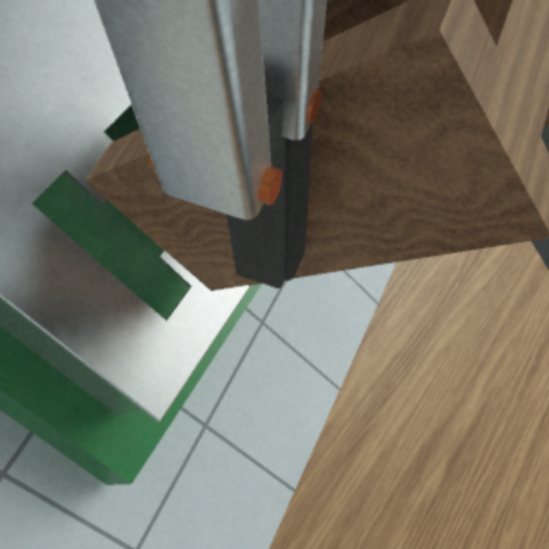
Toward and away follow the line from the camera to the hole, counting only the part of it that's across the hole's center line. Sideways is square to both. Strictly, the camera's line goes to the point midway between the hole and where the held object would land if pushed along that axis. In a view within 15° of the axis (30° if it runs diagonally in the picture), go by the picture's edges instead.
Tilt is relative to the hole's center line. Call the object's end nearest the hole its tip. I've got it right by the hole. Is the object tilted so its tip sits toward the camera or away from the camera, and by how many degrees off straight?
Tip toward the camera, 2°
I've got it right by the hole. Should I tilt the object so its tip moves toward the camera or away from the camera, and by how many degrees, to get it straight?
Tip away from the camera, 2°
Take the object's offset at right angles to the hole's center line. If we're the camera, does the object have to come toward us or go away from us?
toward us
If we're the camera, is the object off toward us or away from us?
away from us
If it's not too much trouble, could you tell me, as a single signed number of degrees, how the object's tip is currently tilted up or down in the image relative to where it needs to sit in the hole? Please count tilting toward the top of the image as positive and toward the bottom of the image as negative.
+11°
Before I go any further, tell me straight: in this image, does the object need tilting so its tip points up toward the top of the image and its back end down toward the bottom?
No
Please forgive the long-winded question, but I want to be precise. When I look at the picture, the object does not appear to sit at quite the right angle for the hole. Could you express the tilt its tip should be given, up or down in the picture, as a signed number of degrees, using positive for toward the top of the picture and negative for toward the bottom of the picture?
-11°
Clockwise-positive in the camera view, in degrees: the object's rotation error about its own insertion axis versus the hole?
-8°
